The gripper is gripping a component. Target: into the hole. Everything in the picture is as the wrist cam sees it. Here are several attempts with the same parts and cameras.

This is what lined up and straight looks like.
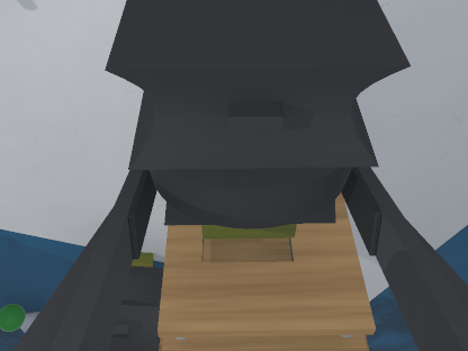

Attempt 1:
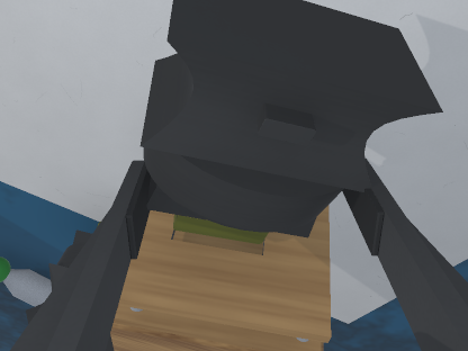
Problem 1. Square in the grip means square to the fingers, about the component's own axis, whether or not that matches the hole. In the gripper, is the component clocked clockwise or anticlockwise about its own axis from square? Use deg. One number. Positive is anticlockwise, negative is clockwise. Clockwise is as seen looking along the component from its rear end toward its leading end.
0

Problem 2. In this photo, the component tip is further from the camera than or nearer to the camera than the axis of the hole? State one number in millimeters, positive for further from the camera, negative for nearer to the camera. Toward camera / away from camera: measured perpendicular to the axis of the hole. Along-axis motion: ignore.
-1.7

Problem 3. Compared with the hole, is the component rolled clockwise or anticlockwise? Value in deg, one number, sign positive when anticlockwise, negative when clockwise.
9
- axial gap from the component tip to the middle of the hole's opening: 6.1 mm

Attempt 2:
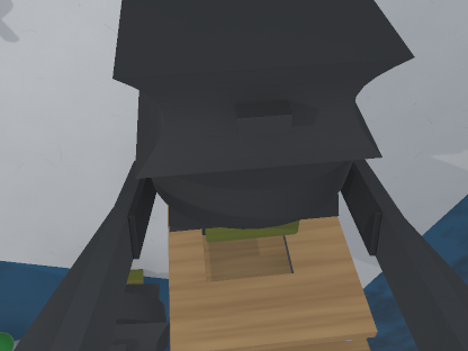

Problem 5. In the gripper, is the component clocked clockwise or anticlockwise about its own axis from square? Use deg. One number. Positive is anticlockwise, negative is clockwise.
6

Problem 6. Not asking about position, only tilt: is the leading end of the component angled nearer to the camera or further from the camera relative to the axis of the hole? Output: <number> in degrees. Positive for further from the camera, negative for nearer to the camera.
0

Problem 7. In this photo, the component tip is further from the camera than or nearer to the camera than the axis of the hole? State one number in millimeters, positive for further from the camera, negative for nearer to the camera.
0.7

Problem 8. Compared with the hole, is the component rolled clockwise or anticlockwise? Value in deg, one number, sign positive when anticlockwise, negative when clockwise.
0
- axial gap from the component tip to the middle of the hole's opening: 19.4 mm

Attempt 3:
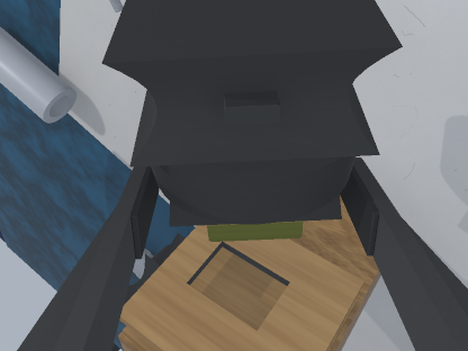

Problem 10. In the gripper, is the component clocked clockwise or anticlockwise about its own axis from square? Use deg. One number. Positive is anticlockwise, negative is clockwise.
0

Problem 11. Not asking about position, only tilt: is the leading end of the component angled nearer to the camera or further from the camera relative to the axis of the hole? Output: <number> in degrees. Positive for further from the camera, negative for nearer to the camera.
-3

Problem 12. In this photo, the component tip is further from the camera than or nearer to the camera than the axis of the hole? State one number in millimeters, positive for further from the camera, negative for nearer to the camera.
7.2

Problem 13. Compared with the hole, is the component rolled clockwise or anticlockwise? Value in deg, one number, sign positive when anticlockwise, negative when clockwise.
36
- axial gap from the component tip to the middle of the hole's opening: 28.3 mm

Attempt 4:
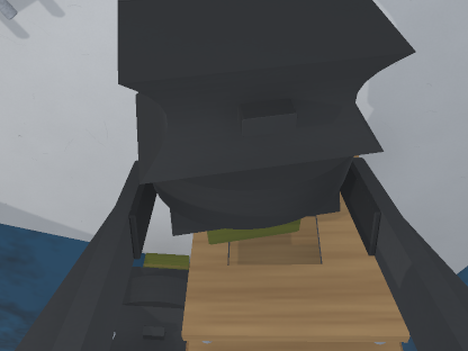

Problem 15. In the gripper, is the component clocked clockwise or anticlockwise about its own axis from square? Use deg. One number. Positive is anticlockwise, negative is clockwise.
9

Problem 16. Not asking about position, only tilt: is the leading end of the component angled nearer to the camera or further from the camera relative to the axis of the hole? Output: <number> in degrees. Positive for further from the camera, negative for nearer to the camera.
0

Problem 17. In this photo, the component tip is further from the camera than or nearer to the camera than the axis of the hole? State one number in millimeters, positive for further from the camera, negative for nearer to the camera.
2.7

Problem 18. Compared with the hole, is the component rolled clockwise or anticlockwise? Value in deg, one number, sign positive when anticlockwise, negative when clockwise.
12
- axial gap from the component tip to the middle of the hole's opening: 8.9 mm

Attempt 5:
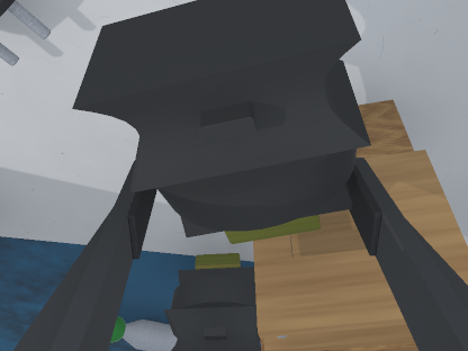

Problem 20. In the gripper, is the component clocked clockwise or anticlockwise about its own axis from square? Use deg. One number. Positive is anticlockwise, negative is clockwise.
0

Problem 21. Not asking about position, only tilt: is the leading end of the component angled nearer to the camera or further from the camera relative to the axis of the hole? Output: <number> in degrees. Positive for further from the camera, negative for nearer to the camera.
0

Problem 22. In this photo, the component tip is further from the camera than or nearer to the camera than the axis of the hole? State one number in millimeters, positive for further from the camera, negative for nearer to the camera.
2.0

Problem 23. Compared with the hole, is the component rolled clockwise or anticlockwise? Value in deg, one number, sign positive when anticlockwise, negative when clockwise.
0
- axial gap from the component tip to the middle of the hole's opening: 7.4 mm

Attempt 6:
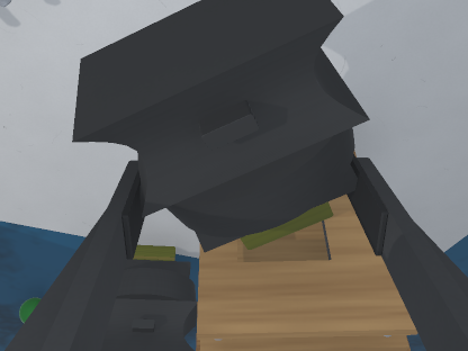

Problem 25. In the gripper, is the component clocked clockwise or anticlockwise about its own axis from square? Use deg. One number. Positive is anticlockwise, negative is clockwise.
11

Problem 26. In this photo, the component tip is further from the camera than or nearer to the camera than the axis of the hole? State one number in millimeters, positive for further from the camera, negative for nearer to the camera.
2.0

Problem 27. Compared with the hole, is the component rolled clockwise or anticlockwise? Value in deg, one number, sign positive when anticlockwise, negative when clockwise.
11
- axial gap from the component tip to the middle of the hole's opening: 9.2 mm

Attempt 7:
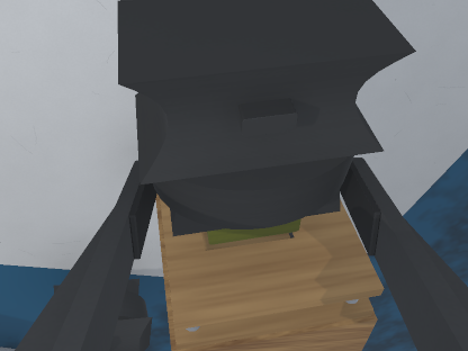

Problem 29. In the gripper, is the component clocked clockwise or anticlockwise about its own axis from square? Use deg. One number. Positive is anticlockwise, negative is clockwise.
9

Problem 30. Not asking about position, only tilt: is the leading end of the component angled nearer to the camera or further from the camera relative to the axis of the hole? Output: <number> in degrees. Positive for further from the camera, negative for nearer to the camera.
2

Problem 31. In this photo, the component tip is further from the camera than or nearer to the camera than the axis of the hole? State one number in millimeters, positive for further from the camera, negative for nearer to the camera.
-3.8

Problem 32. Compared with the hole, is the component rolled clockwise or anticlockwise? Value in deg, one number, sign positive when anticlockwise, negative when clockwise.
-1
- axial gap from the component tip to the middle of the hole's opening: 7.1 mm
